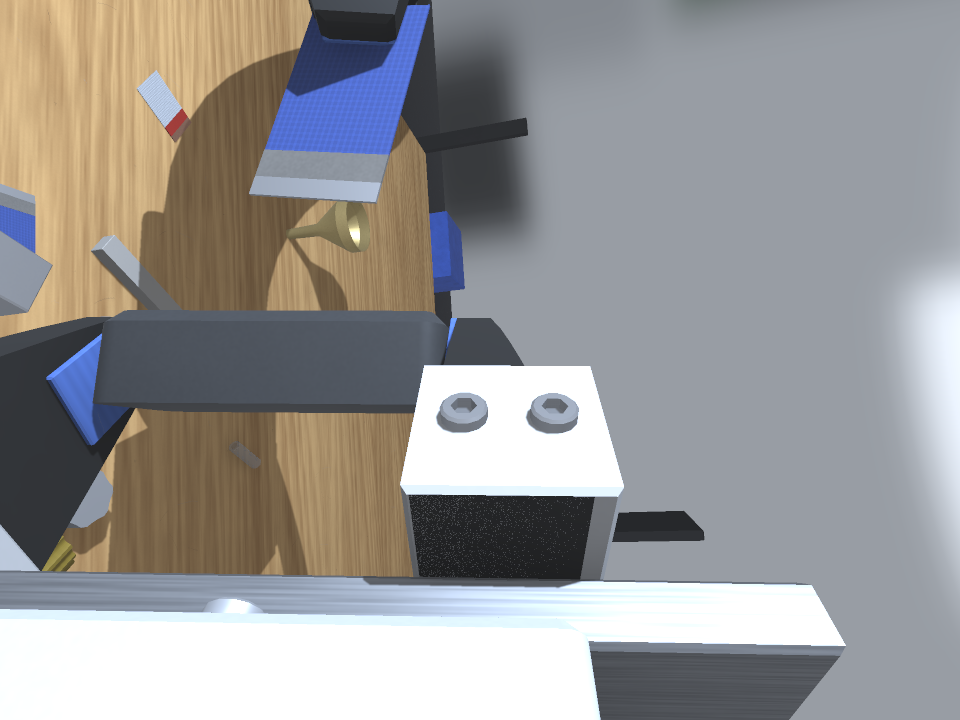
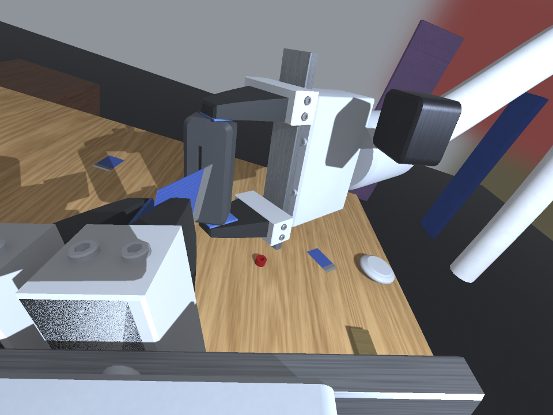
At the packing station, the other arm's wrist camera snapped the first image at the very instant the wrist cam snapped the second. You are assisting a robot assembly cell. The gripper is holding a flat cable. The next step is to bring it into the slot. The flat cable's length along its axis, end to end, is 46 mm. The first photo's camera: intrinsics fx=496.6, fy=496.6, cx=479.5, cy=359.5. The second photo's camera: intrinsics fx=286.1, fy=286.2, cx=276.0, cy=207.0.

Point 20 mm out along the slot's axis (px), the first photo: (321, 231)
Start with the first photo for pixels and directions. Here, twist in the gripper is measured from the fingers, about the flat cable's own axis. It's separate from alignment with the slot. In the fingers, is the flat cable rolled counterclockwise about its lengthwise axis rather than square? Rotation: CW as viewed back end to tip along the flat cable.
No
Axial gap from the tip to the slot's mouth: 22.4 mm
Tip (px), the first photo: (310, 198)
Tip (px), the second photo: (204, 192)
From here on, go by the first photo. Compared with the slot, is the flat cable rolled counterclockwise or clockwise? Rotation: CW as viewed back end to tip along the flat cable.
Clockwise
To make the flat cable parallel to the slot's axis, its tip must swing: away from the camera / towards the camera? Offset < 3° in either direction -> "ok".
ok
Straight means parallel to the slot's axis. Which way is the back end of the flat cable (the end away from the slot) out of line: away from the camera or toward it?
Away from the camera
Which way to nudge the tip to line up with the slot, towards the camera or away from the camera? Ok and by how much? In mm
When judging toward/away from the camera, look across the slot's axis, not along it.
Away, 8.7 mm
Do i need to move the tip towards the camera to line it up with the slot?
No
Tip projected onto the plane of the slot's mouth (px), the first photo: (302, 316)
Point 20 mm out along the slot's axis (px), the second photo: (186, 188)
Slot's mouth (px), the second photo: (199, 172)
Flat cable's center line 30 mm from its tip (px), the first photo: (351, 68)
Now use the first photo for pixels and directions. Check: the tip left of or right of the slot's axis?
Left
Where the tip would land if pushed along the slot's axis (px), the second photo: (216, 173)
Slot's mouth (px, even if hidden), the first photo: (315, 327)
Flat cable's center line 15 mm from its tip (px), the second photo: (191, 201)
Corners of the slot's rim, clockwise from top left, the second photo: (197, 146), (201, 146), (200, 196), (197, 195)
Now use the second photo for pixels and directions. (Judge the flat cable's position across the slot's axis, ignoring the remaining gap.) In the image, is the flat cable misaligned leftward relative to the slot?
No
